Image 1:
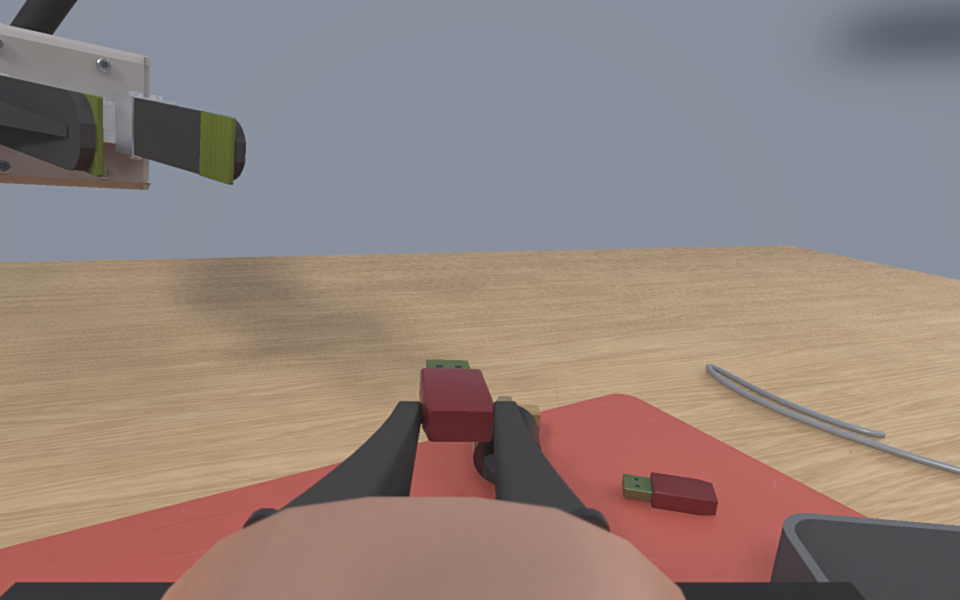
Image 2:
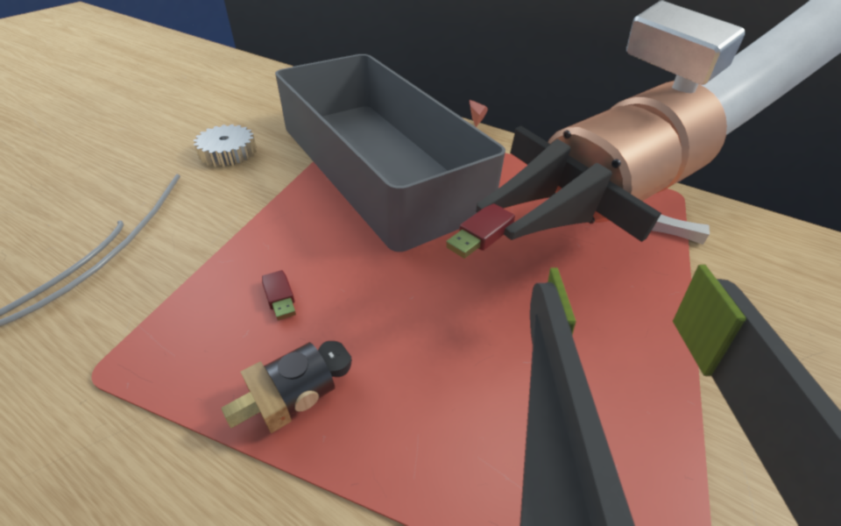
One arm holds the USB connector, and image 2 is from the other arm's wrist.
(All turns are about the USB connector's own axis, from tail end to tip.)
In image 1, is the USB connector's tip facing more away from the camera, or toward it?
away

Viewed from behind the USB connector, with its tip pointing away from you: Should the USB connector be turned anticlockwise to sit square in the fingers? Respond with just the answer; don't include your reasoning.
yes

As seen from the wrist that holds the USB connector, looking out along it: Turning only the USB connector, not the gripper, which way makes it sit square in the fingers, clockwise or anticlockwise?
anticlockwise

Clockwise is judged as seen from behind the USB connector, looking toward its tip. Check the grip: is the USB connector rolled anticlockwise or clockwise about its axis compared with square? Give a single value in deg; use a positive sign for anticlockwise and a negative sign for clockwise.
-5
